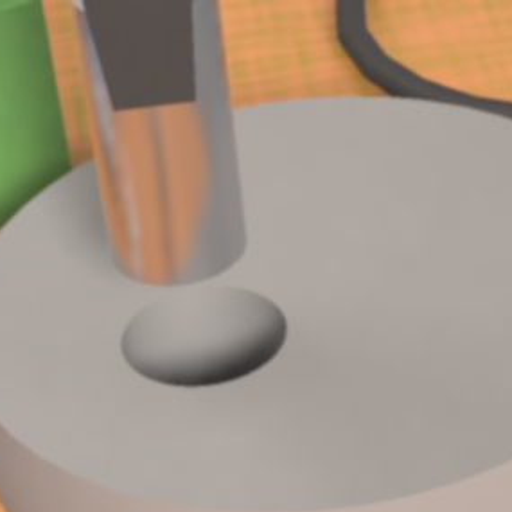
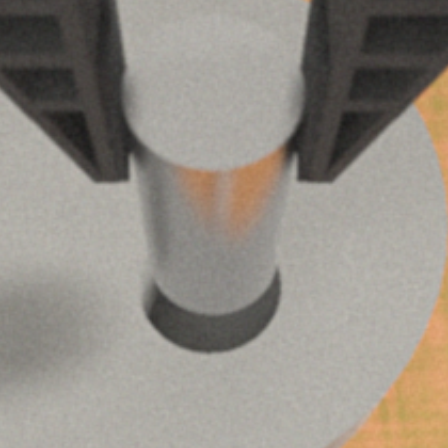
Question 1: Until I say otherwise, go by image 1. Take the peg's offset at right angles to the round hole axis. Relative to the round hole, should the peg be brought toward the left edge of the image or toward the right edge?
It should be brought toward the right edge.
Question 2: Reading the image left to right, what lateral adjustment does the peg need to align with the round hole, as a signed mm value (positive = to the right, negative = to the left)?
+2.0 mm
